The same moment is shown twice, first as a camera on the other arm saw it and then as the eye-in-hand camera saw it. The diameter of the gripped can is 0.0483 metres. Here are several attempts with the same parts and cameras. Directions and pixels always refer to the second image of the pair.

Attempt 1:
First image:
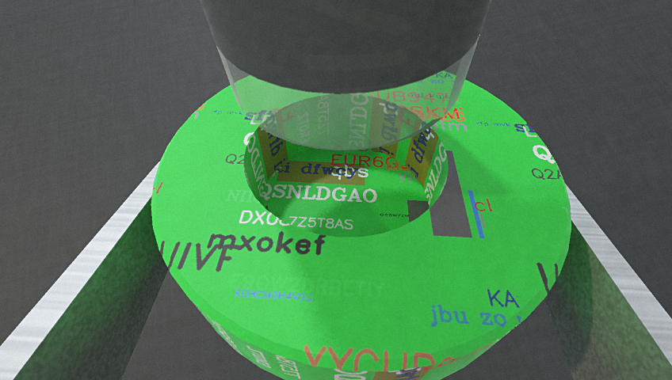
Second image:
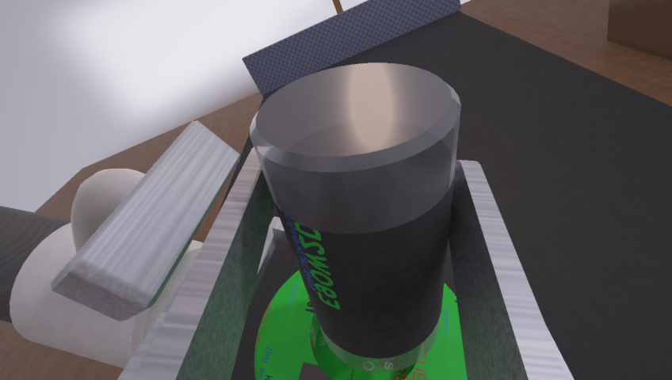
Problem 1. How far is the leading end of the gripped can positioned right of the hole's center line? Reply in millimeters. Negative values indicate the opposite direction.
6
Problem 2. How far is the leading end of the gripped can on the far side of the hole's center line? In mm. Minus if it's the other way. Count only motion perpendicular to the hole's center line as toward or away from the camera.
0
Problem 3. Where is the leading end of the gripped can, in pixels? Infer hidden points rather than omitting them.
(378,312)
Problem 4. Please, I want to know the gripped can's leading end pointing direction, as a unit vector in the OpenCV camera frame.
[0.15, 0.75, 0.64]
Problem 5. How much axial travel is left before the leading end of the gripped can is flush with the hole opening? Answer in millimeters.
18 mm

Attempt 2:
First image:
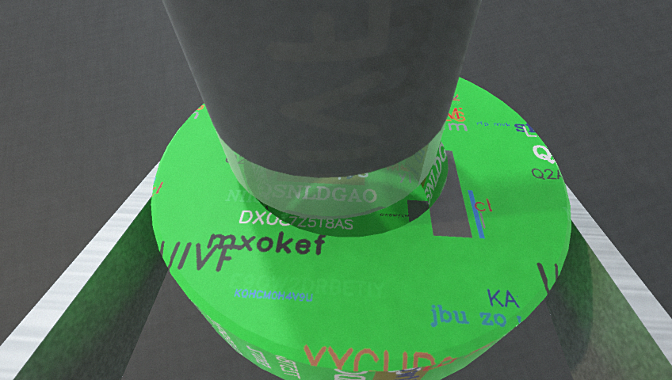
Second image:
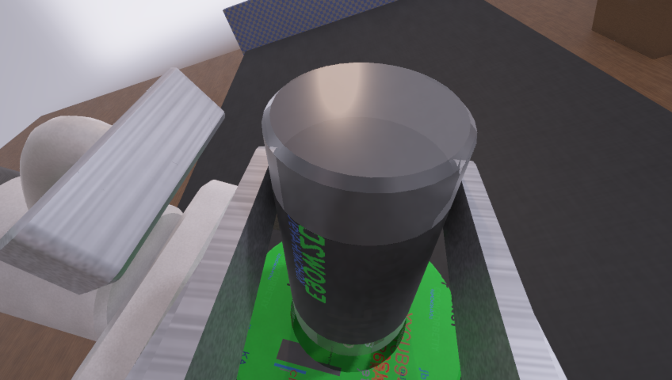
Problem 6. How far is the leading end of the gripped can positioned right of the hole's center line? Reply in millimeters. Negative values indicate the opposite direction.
0
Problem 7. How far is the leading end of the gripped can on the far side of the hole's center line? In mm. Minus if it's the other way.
3
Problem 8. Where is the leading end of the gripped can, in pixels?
(350,297)
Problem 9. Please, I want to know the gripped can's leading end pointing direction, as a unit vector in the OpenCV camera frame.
[-0.01, 0.69, 0.73]
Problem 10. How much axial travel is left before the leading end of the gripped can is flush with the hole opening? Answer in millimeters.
4 mm

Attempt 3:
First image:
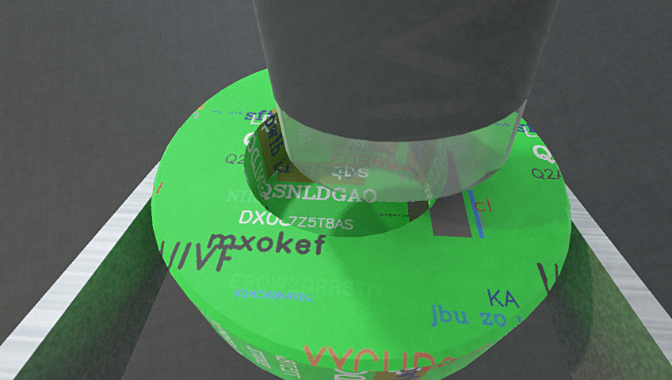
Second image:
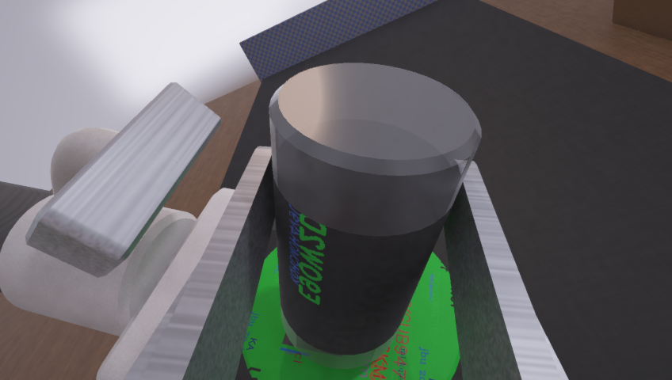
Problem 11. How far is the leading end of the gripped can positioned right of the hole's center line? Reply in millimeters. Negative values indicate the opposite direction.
-5
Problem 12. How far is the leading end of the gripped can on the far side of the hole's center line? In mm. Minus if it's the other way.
-9
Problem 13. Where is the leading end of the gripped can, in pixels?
(340,308)
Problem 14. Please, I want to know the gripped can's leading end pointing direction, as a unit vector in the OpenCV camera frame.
[-0.08, 0.74, 0.67]
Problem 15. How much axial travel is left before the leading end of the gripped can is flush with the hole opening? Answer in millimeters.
8 mm

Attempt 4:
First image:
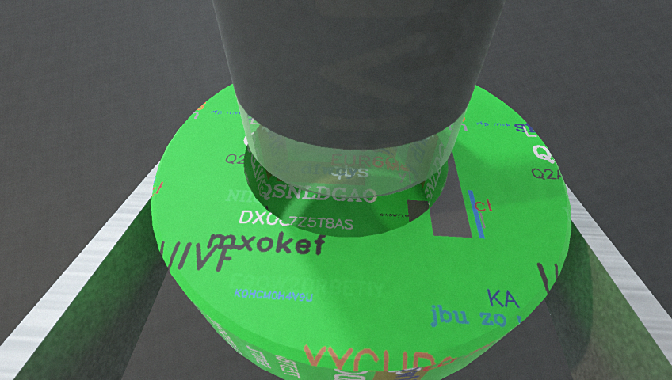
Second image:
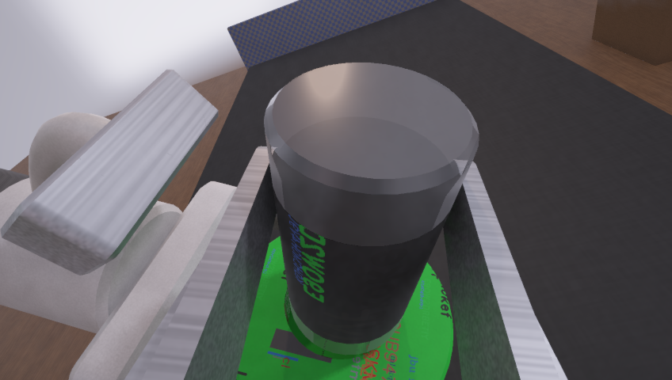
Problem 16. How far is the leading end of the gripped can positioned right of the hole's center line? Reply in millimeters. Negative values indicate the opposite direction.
3
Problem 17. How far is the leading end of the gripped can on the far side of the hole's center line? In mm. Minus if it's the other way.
-1
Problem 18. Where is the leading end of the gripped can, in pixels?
(346,296)
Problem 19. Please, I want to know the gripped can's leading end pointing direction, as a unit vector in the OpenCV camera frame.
[-0.04, 0.68, 0.73]
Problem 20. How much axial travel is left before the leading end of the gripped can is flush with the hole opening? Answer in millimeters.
6 mm
